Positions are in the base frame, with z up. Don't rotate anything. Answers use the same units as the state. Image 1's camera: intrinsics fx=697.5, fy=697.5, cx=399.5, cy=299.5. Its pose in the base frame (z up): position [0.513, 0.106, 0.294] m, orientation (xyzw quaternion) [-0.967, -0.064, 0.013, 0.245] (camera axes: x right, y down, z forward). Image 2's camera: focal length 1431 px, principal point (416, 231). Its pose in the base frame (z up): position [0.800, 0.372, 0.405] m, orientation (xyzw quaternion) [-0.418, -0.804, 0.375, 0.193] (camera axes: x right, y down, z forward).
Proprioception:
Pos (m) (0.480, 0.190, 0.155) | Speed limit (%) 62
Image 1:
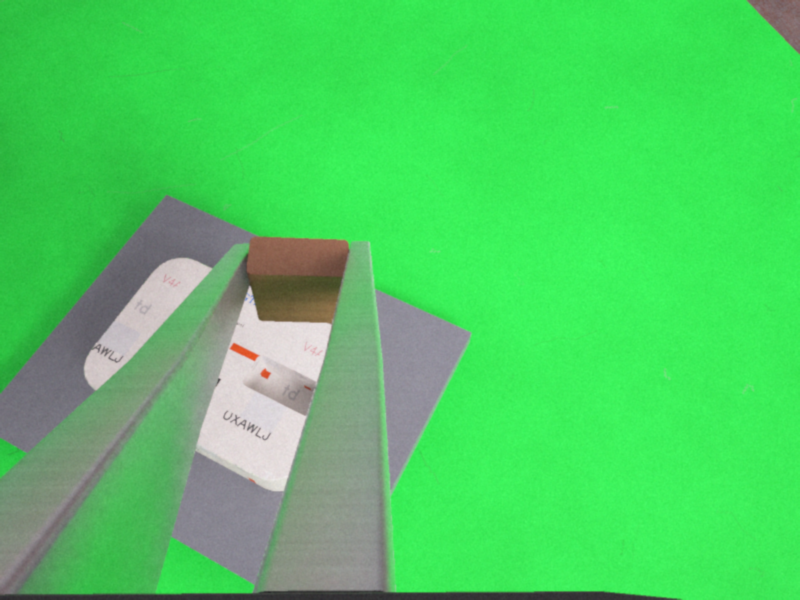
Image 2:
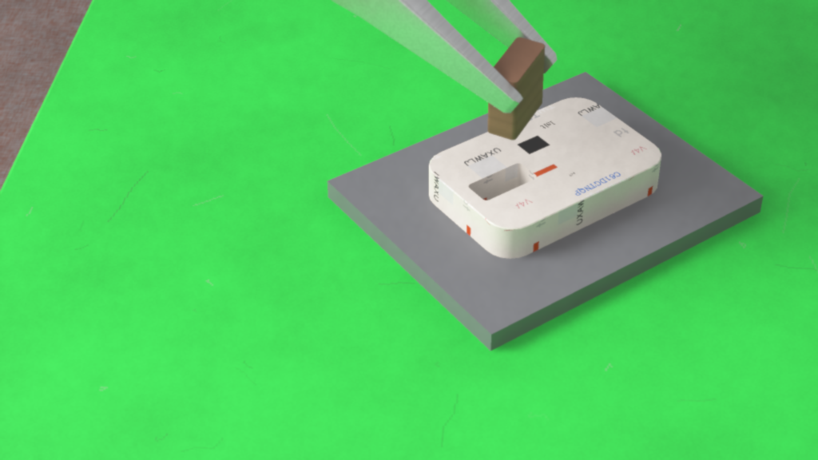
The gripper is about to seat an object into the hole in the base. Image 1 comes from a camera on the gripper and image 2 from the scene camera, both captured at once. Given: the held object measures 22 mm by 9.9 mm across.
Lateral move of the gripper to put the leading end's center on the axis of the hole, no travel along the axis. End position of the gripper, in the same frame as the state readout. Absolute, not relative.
(0.472, 0.181, 0.155)
